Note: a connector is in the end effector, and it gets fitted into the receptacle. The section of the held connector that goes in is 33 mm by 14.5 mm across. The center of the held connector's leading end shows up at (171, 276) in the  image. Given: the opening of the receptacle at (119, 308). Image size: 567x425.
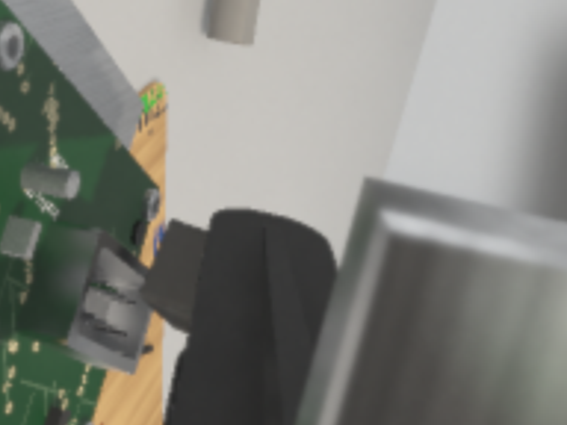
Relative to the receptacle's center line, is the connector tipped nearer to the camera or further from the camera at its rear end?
further
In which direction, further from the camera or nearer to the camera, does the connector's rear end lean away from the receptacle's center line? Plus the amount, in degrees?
further, 3.1°
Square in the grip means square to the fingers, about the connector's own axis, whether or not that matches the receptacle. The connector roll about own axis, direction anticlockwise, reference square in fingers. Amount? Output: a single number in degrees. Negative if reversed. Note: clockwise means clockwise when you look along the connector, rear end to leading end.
-31.4
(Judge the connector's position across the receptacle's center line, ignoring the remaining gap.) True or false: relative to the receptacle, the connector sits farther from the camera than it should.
True
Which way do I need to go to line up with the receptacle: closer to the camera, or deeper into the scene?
Closer to the camera.
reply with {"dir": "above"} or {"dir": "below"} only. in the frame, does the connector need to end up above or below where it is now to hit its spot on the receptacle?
{"dir": "below"}
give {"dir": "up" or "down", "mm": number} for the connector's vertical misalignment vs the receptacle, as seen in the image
{"dir": "up", "mm": 7.5}
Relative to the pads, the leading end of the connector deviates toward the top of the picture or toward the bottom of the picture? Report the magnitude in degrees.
Hard to tell from this view: probably between 23.0° up and 9.0° down. A closer look or another angle would help.
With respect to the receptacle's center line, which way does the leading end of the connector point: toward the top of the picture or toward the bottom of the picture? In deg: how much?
up, 7.2°
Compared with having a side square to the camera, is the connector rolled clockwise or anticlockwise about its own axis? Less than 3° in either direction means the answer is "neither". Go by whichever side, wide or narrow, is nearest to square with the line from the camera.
clockwise
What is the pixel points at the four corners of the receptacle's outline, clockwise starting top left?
(102, 245), (155, 288), (134, 362), (75, 333)
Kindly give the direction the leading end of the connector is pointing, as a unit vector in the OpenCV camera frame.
[-0.93, -0.30, 0.22]
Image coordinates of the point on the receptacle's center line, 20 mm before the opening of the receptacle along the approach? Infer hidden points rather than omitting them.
(226, 332)
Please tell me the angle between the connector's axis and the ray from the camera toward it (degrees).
75.8°
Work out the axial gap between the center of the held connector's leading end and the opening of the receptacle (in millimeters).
6.3 mm
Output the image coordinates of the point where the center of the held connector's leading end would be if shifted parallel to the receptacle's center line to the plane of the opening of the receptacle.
(140, 270)
